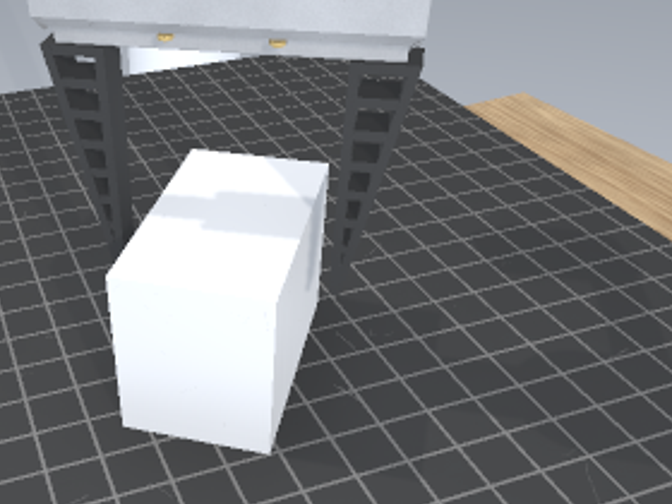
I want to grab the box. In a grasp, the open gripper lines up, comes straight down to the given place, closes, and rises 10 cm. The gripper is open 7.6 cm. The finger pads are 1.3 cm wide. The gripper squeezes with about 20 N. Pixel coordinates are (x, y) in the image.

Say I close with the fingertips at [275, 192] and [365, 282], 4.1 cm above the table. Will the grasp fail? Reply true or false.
true
